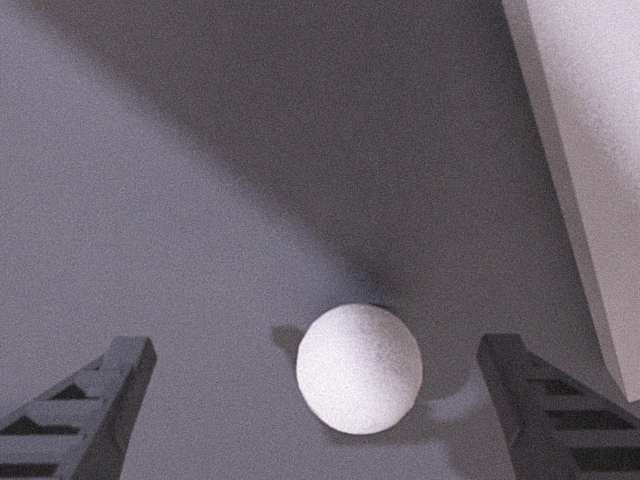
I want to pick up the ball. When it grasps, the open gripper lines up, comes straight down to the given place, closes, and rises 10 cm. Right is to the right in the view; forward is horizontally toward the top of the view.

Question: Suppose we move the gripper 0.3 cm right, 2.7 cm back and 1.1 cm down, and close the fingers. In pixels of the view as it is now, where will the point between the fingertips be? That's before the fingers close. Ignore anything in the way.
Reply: (329, 378)

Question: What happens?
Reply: It's held firmly, and lifts cleanly.
